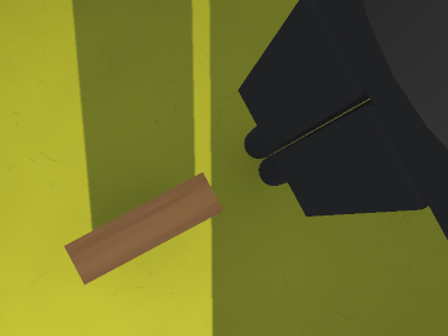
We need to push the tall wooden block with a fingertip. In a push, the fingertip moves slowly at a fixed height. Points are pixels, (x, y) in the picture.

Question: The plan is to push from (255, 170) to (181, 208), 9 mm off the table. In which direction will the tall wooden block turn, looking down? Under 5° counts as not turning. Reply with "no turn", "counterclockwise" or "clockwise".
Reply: no turn

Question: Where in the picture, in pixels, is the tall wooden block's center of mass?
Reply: (144, 227)

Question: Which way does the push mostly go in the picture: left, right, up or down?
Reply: left
